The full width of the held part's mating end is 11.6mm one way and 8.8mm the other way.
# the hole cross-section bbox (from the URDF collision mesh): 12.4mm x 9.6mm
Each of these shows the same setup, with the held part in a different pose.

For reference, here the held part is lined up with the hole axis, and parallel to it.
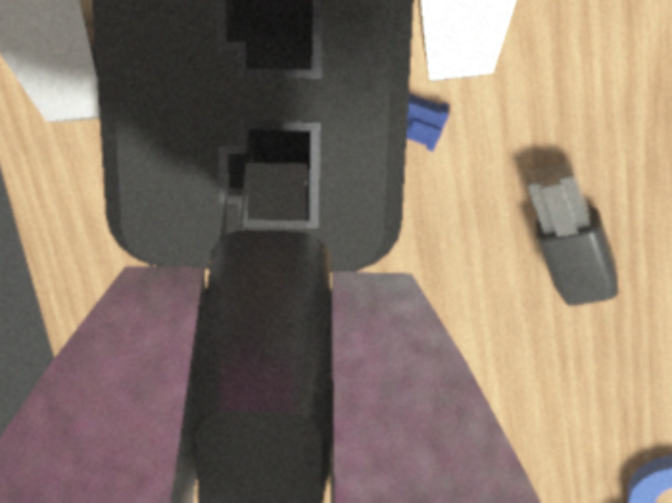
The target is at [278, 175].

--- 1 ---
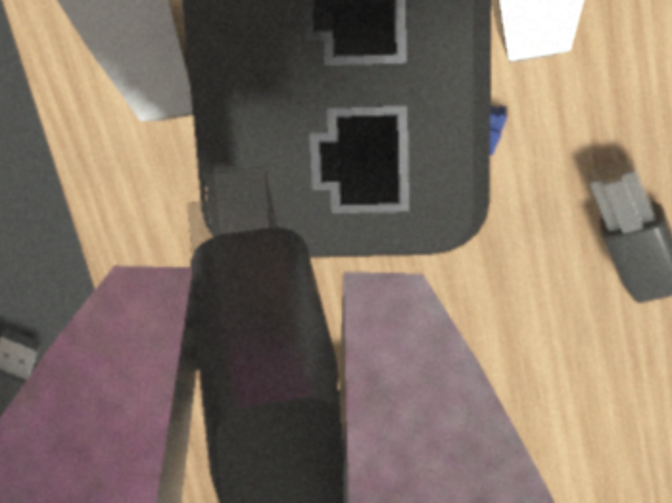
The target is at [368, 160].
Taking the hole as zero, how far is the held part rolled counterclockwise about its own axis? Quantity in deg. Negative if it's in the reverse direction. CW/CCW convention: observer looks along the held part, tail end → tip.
1
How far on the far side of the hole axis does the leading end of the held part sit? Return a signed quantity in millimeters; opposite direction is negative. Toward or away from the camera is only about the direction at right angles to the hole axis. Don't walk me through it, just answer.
0.5
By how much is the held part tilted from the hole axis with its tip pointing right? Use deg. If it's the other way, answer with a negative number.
-10
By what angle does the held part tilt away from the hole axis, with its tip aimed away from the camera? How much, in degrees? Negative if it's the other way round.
1
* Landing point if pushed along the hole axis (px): [245, 160]

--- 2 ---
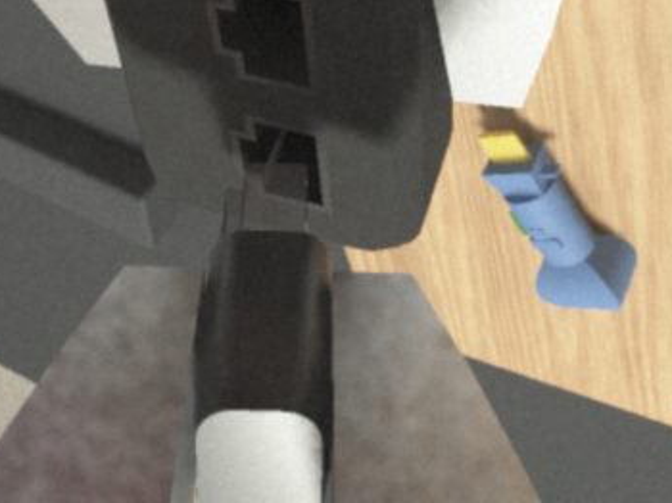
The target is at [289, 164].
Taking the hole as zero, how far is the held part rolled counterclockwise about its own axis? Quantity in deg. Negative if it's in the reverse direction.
-2
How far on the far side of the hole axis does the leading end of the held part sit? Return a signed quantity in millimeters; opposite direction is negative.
1.5
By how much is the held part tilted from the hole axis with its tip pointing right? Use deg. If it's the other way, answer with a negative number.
-12
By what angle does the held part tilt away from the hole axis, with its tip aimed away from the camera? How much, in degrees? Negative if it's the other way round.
24
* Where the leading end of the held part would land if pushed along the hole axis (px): [291, 174]

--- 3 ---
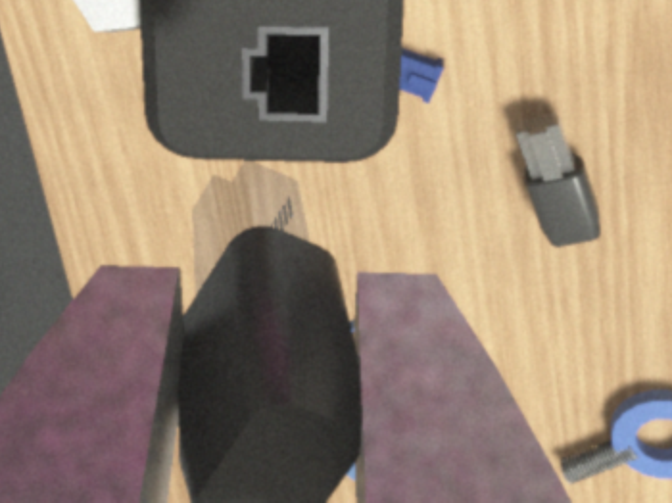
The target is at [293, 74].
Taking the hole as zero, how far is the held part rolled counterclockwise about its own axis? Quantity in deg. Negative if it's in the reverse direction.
-29
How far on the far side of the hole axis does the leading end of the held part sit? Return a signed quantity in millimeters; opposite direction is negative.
0.4
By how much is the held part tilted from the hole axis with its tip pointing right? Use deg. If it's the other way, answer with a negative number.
-7
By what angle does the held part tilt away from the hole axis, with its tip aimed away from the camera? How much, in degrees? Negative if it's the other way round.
1
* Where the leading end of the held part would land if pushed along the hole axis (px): [260, 74]

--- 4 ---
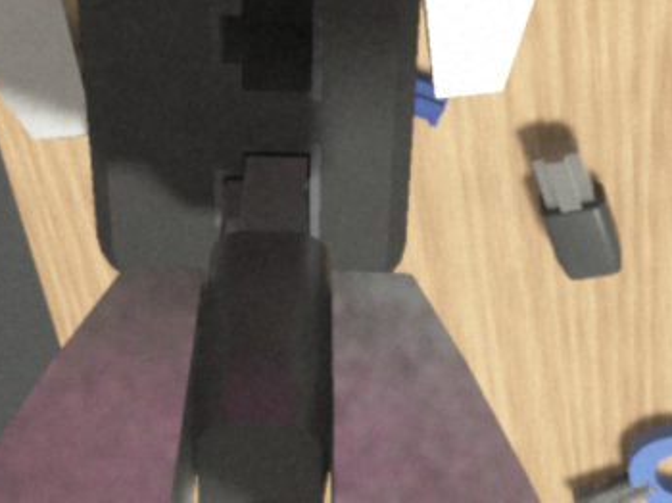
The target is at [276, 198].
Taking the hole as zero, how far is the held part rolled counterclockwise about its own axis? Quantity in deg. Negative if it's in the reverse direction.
0
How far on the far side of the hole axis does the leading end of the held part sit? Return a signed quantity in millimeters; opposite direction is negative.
0.0
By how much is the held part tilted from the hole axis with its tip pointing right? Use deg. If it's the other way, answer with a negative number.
0
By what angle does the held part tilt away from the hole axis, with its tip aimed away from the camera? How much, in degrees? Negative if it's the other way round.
0
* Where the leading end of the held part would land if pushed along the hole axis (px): [276, 198]

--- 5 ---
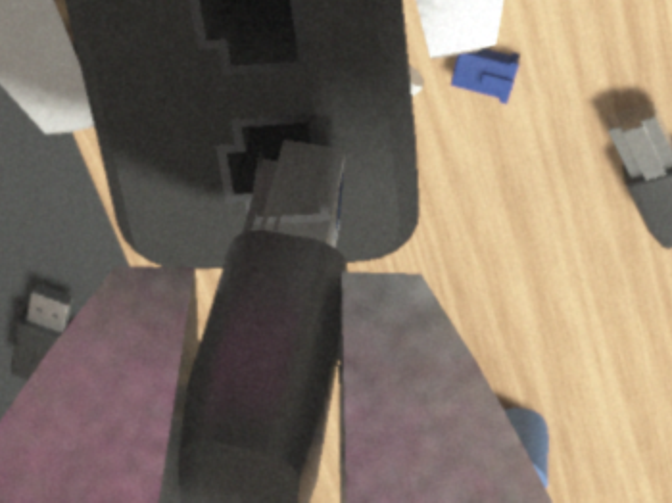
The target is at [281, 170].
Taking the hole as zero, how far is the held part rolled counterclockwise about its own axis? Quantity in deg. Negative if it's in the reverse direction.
-10
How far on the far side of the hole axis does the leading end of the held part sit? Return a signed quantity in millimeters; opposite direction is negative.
-0.6
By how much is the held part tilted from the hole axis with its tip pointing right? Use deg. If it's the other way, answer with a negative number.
6
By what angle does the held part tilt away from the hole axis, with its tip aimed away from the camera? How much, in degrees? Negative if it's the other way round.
-8
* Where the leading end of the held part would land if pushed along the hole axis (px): [313, 169]

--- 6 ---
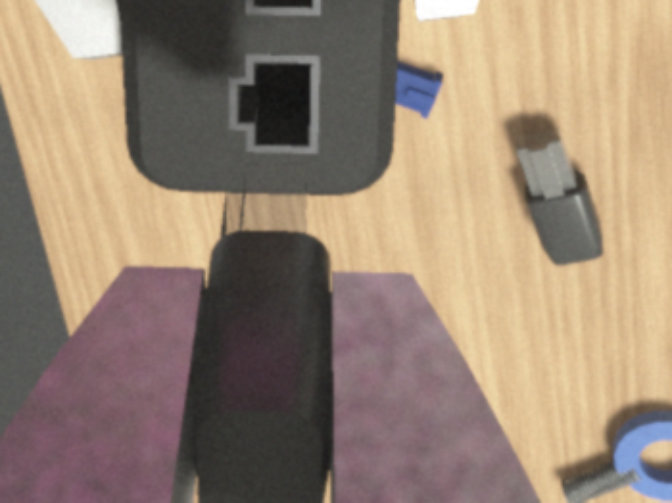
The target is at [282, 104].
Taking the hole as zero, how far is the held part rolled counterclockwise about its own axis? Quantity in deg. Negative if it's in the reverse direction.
0
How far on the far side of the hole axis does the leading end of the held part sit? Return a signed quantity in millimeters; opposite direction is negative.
0.0
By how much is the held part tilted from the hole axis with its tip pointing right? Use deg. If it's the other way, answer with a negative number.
0
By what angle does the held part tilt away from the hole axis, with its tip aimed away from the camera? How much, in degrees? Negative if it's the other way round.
0
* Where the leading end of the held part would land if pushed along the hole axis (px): [282, 104]

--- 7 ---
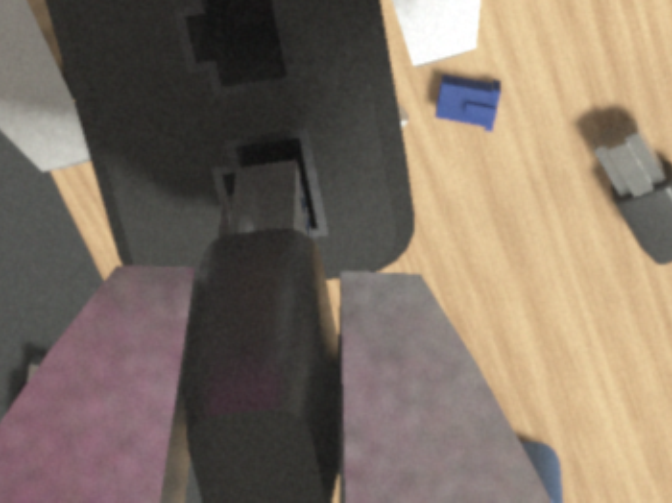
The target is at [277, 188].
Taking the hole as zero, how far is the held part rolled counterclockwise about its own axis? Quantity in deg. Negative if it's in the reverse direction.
0
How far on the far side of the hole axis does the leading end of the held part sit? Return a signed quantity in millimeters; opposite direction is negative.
0.0
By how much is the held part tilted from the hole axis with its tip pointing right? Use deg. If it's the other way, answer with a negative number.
0
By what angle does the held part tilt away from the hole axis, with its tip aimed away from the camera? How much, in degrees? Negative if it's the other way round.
0
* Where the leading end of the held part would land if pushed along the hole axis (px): [277, 188]
